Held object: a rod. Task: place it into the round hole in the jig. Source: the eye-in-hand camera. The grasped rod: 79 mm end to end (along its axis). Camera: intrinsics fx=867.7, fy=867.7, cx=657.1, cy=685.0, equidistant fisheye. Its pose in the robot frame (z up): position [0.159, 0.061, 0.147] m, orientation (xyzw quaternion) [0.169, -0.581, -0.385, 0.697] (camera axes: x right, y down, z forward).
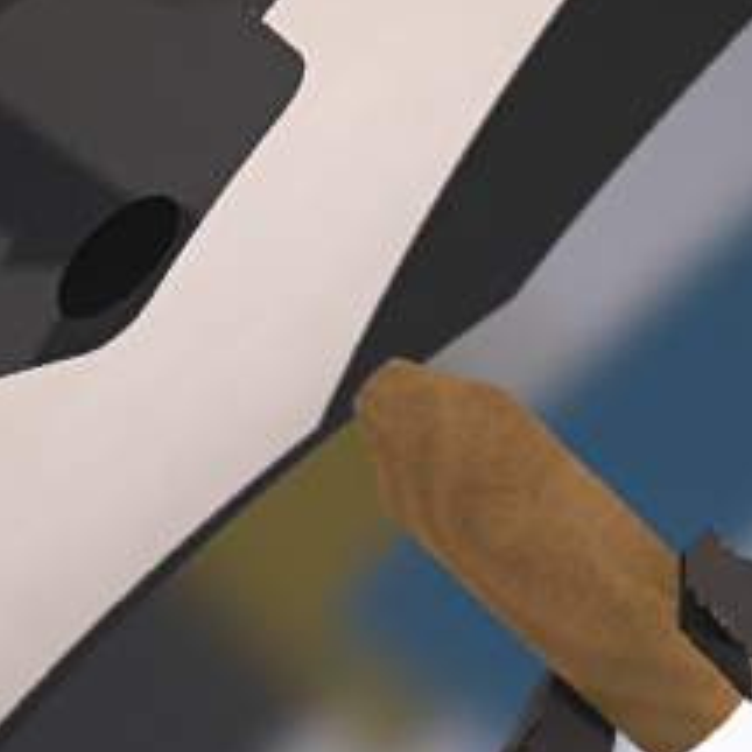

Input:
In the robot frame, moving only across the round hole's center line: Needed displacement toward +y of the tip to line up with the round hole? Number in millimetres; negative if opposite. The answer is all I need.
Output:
+16.1

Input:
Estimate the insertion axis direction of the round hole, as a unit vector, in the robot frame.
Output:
[0.00, 0.00, -1.00]

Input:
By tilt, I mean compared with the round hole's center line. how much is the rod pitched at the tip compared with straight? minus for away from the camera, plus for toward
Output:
-2°

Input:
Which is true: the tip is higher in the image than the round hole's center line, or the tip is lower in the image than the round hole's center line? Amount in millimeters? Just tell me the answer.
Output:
Higher, 16.2 mm

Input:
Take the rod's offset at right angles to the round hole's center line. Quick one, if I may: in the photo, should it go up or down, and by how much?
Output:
Down, 16.2 mm

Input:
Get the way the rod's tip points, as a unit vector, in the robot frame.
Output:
[-0.03, 0.03, -1.00]

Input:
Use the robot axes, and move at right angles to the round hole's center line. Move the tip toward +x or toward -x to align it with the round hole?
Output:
+x

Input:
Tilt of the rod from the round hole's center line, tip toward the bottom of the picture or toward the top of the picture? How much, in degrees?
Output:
Down, 1°

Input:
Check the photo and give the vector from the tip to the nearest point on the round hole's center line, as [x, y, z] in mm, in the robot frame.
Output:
[2.6, 16.1, 0.0]

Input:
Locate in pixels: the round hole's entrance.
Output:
(119, 258)

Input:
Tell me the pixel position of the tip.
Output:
(375, 382)

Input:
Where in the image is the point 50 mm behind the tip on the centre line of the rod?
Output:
(589, 588)

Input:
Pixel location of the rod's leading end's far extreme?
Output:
(379, 389)

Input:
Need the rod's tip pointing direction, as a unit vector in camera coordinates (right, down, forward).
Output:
[-0.70, -0.67, -0.23]

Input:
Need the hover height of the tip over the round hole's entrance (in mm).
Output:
52.9 mm

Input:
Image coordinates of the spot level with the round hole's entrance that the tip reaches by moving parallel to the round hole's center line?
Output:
(182, 189)

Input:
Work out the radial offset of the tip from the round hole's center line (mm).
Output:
16.3 mm
